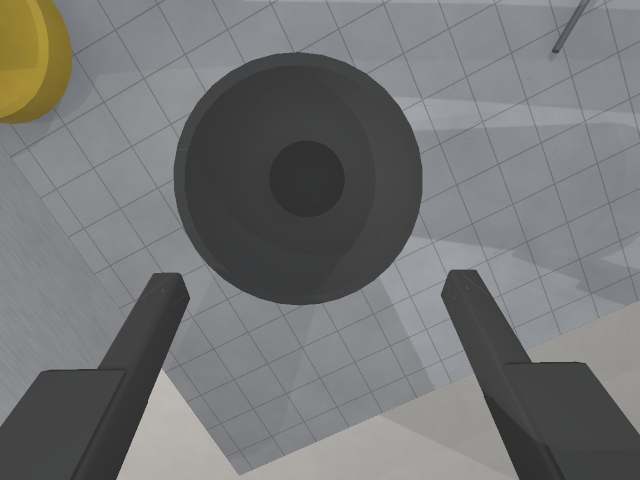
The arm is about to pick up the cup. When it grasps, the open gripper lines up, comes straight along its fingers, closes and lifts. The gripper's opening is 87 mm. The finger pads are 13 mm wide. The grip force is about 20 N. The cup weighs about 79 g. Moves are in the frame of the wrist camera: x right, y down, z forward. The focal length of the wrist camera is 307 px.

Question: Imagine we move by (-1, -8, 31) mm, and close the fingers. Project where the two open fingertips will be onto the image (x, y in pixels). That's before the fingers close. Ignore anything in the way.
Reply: (216, 255) and (414, 253)

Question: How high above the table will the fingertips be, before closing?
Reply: 79 mm

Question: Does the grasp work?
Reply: No.

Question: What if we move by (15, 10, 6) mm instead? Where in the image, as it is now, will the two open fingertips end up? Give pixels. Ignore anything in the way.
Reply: (236, 309) and (478, 306)

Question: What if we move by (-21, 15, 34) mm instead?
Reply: (172, 308) and (366, 305)
